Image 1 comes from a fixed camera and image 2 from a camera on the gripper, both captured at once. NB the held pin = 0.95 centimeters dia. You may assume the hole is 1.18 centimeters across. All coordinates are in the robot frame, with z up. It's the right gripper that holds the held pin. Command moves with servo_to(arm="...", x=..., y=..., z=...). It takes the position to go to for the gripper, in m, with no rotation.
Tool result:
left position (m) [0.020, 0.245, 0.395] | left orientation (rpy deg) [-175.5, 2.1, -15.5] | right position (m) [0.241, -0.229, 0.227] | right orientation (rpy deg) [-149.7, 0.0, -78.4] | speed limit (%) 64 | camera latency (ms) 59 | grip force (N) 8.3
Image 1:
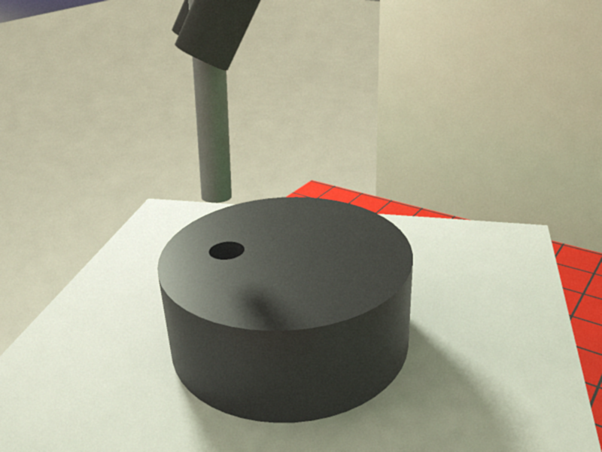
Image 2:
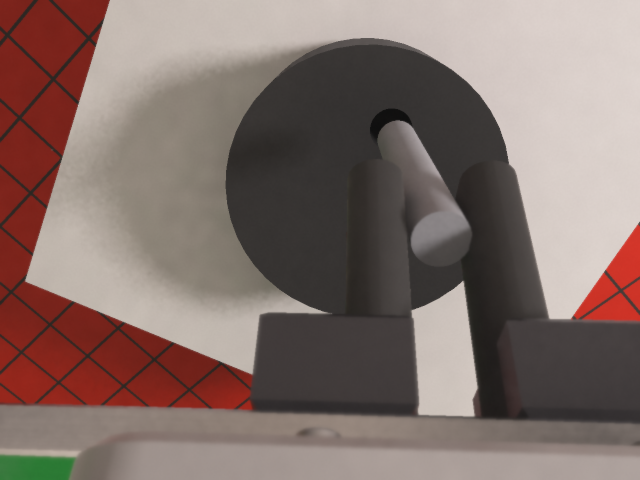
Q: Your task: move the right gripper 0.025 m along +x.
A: servo_to(arm="right", x=0.266, y=-0.229, z=0.227)
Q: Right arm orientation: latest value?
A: [-149.7, 0.0, -78.4]
